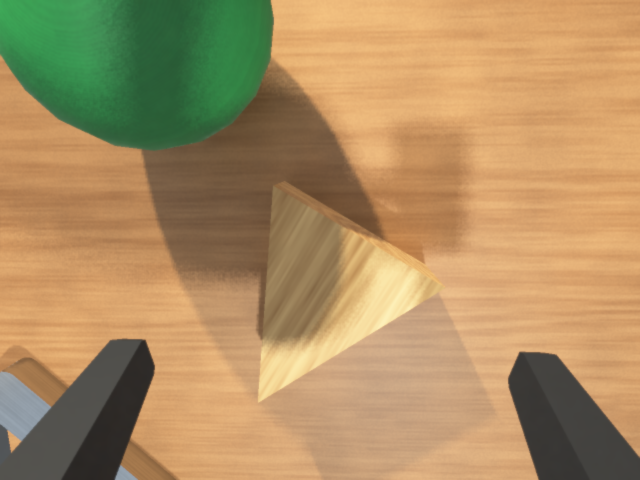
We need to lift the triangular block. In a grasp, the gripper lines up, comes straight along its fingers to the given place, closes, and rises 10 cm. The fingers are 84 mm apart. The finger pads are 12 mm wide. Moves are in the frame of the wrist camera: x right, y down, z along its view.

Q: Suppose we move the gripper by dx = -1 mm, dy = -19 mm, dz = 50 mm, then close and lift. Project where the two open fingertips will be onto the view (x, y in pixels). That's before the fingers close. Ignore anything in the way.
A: (204, 260) and (442, 267)

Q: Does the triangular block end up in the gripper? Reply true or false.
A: true

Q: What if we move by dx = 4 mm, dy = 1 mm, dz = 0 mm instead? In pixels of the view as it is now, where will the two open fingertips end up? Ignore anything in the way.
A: (166, 357) and (529, 369)

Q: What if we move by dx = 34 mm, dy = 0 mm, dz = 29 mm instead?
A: (300, 327) and (582, 336)
